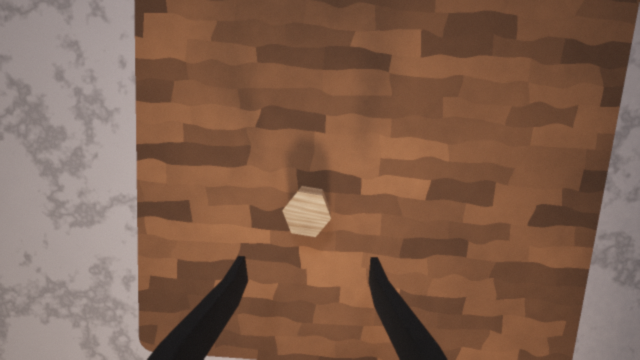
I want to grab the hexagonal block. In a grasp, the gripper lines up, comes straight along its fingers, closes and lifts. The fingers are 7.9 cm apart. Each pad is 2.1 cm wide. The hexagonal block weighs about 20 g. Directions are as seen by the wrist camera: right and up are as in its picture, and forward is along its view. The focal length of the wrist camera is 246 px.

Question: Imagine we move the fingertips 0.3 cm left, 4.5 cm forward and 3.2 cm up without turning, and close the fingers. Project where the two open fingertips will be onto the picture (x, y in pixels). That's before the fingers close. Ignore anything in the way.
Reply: [259, 211] and [355, 211]

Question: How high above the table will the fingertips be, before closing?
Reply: 2.2 cm

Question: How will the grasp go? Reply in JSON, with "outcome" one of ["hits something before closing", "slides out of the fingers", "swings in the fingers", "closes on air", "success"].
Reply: {"outcome": "success"}

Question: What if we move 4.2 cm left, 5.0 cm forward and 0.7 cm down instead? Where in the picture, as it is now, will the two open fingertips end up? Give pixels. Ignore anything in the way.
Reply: [214, 255] and [307, 256]

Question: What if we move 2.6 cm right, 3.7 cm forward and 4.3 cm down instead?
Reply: [293, 305] and [392, 306]

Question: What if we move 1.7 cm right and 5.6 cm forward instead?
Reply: [284, 245] and [375, 246]

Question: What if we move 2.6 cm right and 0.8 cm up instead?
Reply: [287, 257] and [410, 258]
